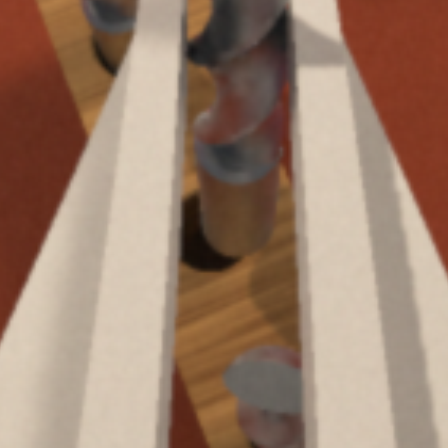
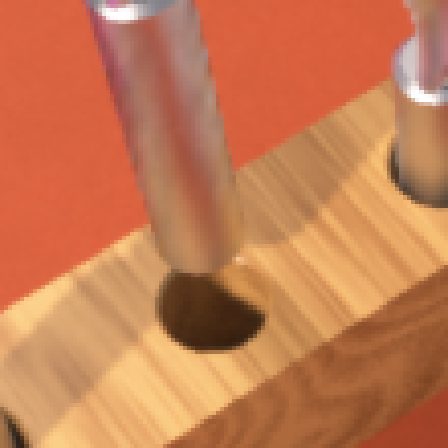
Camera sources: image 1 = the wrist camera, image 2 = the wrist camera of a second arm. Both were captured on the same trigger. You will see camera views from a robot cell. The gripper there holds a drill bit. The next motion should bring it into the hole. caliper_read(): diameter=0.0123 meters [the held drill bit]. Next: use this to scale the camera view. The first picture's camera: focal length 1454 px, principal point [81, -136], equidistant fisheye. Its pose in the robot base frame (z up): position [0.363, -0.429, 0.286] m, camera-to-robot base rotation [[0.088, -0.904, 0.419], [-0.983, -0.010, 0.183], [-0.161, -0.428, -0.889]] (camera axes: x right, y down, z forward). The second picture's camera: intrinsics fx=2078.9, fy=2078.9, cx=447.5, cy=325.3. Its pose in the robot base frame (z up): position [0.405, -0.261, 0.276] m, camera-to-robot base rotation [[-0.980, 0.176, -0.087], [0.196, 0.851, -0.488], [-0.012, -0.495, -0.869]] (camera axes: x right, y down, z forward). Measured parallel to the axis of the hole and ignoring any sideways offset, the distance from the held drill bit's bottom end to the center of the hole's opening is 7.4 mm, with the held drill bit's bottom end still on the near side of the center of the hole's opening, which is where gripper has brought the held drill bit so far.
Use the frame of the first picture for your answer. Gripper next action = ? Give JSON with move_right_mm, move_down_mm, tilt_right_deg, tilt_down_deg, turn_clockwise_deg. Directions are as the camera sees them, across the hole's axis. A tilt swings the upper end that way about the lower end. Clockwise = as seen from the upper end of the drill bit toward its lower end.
{"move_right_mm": -5.3, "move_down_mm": -0.5, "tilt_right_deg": -3, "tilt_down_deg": 1, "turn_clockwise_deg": 0}
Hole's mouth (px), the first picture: [210, 230]
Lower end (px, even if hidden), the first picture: [238, 223]
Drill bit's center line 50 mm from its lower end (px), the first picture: [238, 142]
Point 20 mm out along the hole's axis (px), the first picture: [201, 206]
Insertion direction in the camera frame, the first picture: [0.16, 0.43, 0.89]
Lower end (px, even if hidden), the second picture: [202, 241]
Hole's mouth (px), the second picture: [214, 302]
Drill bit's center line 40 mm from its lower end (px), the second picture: [151, 44]
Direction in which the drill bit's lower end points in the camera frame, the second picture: [0.05, 0.54, 0.84]
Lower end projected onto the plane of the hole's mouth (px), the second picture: [208, 269]
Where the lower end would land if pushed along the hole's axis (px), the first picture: [240, 231]

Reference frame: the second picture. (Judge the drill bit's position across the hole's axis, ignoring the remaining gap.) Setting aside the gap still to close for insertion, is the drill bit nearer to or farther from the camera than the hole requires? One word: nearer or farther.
farther

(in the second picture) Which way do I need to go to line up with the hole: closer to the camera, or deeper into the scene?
Closer to the camera.
